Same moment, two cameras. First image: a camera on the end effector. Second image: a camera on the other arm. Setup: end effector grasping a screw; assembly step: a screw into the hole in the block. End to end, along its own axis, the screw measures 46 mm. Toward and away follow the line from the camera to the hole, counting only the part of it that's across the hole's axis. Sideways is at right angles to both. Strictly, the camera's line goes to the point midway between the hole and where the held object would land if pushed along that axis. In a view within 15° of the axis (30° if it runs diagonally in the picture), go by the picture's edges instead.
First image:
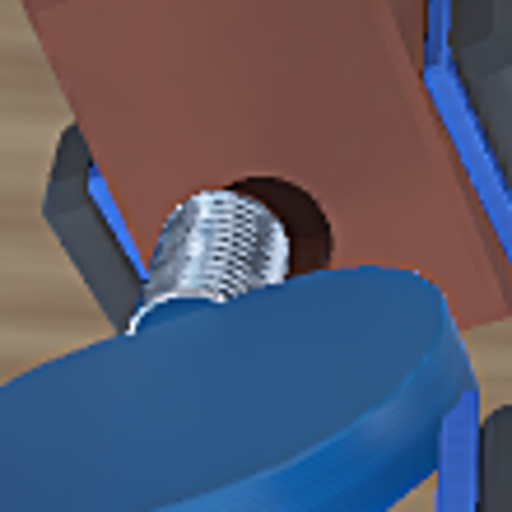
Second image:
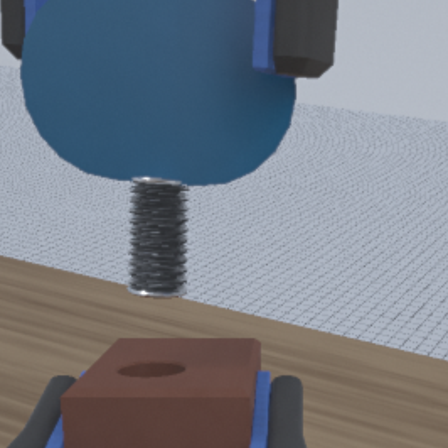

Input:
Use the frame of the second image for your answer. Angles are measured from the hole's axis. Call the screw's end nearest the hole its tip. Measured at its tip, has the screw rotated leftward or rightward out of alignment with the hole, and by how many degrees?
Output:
Leftward, 4°
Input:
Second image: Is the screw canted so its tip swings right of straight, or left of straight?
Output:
Left
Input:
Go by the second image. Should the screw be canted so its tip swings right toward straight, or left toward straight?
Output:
Right
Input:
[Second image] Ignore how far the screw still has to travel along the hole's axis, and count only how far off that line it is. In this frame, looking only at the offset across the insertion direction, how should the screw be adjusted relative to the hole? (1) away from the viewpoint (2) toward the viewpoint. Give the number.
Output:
2
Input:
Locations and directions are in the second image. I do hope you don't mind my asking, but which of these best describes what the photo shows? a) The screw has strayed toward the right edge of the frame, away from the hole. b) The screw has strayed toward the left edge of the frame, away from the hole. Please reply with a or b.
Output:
a
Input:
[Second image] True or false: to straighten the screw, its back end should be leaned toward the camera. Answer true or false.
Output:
false
